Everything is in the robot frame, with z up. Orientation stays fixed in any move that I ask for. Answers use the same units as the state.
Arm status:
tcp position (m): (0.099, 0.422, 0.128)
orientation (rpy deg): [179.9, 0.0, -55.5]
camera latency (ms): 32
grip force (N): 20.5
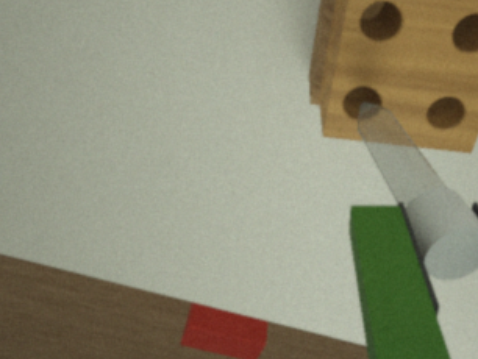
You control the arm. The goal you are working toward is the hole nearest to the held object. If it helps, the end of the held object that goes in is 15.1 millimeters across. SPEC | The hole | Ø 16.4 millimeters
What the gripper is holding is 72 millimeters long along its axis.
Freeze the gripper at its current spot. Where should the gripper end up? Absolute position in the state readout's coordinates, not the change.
(0.099, 0.422, 0.128)
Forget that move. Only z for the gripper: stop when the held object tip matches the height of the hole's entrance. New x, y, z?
(0.099, 0.422, 0.128)
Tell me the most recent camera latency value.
32 ms
